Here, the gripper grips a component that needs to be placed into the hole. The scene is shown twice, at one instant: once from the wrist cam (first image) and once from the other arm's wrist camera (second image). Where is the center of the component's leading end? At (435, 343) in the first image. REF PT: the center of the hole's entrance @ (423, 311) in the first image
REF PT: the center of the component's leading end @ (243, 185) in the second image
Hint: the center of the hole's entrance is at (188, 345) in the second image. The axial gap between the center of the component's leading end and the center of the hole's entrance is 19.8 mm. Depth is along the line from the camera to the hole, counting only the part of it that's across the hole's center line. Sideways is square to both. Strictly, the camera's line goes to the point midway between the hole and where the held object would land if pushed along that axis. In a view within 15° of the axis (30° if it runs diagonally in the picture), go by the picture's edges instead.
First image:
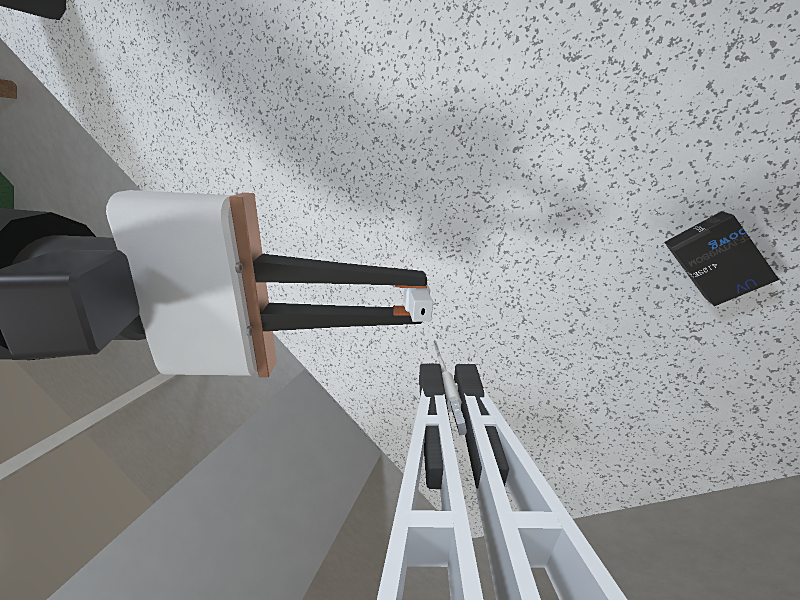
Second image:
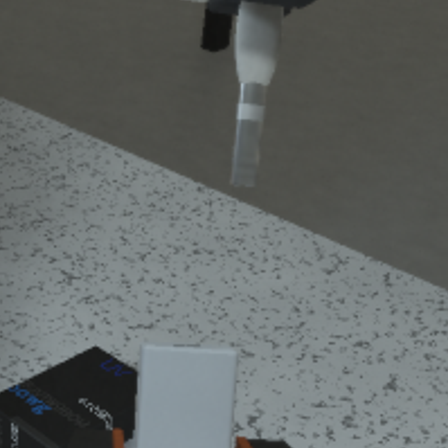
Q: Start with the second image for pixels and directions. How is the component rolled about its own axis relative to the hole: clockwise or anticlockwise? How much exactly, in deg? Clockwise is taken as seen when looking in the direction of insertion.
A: Hard to tell from this view: somewhere between 6° anticlockwise and 40° anticlockwise. A closer look or another angle would help.
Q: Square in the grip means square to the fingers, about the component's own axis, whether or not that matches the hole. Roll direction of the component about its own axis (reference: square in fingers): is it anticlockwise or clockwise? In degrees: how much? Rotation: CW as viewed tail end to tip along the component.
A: Can't tell exactly from this view: probably between 0° and 34° anticlockwise. A closer look or another angle would help.
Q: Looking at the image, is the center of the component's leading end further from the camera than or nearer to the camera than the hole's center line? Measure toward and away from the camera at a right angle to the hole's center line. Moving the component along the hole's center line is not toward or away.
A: Further
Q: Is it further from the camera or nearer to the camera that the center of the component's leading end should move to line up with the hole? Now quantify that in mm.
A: Nearer, 3 mm
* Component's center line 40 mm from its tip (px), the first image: (456, 411)
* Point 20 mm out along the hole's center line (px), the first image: (432, 332)
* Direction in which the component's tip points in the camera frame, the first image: [-0.08, -0.44, 0.89]
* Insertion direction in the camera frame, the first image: [-0.13, -0.42, 0.90]
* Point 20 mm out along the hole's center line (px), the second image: (200, 179)
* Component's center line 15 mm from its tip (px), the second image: (256, 56)
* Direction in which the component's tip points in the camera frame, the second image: [-0.08, 0.97, 0.22]
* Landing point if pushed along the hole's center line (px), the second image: (230, 347)
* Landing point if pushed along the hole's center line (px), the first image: (425, 321)
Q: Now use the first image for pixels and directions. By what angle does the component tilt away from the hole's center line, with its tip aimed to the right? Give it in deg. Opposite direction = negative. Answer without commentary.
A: 3
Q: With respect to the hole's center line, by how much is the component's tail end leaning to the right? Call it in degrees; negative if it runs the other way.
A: -3
